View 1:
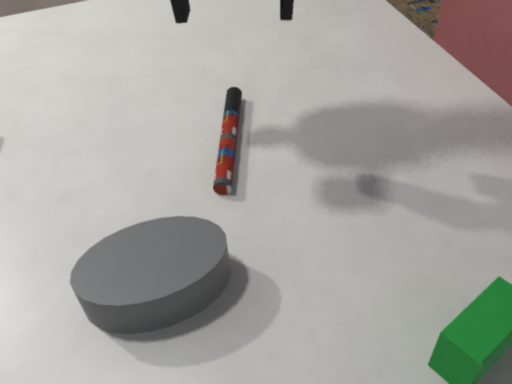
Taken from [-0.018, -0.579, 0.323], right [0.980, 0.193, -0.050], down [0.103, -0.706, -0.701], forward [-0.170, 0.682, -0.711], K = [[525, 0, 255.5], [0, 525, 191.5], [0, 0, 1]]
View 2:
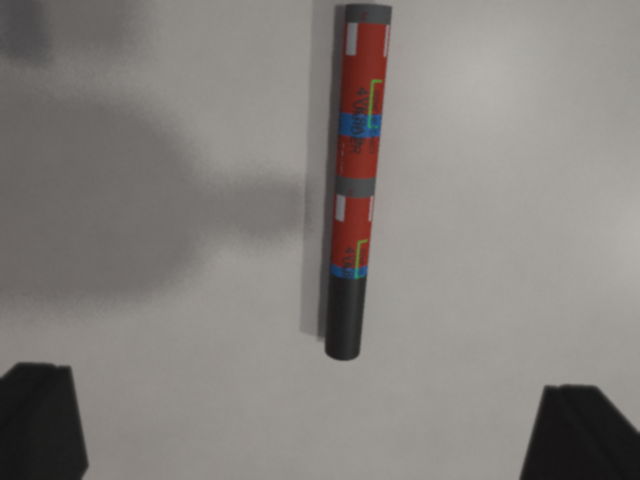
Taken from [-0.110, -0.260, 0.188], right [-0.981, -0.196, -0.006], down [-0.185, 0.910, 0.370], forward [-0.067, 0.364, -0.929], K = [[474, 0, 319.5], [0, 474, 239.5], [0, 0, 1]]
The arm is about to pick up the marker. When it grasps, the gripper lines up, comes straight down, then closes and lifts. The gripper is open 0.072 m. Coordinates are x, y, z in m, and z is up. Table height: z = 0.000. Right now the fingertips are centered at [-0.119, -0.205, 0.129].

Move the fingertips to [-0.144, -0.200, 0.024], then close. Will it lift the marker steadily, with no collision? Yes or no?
No

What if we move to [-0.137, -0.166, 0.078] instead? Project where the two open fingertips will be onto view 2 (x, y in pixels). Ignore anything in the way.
[226, 404] and [472, 414]

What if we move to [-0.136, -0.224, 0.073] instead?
[253, 214] and [533, 226]
